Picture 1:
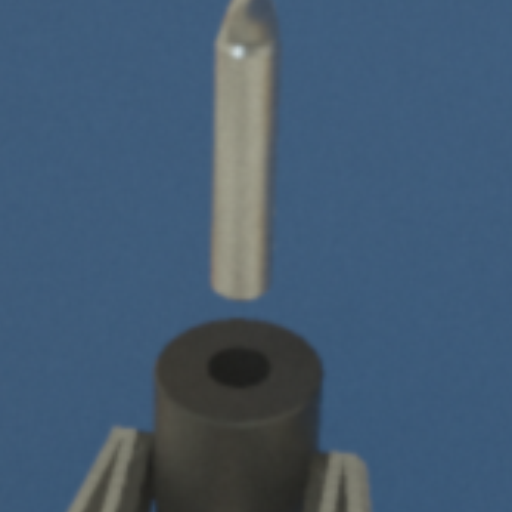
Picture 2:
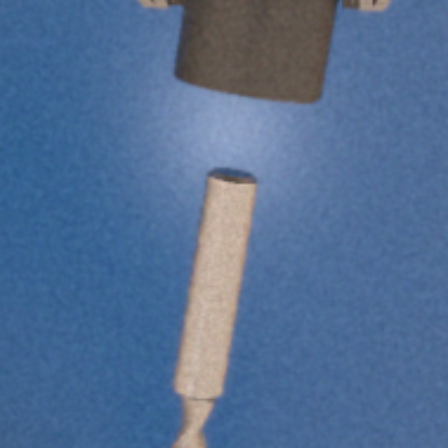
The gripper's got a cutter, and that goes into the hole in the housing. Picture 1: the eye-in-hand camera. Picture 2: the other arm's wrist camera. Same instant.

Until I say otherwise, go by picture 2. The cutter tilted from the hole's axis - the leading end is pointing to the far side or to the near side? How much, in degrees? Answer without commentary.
0 degrees
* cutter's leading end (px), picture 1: [241, 286]
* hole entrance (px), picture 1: [239, 367]
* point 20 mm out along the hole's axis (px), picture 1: [243, 221]
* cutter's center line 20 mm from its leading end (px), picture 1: [246, 131]
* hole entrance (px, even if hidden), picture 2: [247, 88]
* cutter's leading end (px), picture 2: [233, 172]
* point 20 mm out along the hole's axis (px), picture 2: [223, 234]
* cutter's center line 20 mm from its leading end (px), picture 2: [209, 315]
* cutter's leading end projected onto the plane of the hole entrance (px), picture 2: [247, 88]
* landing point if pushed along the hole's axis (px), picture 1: [239, 367]
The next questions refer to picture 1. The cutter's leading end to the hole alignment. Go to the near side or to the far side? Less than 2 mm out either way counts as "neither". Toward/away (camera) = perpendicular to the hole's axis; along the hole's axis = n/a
neither
